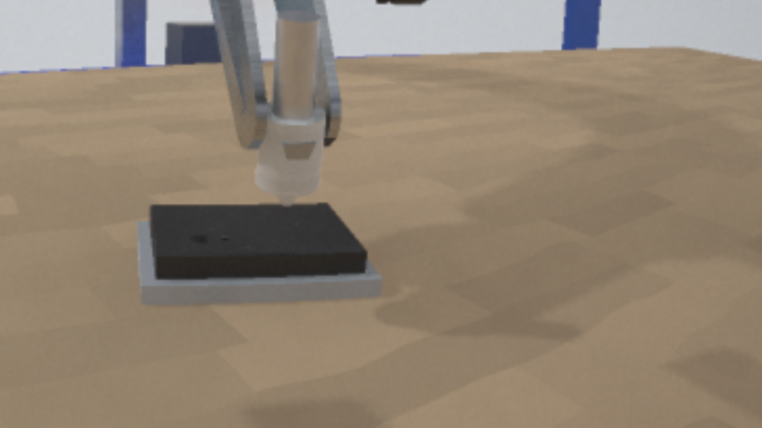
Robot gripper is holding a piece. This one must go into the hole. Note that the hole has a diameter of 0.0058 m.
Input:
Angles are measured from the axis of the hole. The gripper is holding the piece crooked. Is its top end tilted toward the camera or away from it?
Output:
toward
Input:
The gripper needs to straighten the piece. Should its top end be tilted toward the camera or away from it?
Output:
away
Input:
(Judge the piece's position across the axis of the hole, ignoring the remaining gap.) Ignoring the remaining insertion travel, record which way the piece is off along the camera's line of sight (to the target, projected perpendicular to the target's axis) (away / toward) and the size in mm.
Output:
Toward, 11.1 mm
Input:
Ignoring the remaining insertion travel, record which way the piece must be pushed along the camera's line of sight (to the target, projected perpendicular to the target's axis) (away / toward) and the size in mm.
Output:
Away, 11.1 mm
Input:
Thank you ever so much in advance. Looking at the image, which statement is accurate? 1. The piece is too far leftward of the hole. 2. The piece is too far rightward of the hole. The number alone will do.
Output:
2
